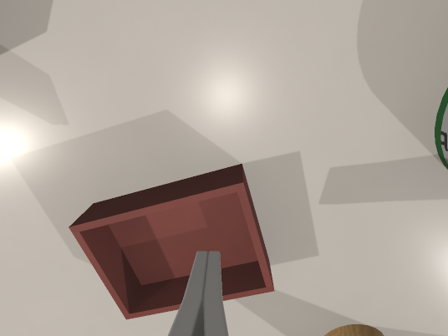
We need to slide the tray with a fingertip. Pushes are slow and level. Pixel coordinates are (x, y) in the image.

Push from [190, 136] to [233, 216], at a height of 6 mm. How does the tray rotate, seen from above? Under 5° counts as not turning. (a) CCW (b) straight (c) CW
c
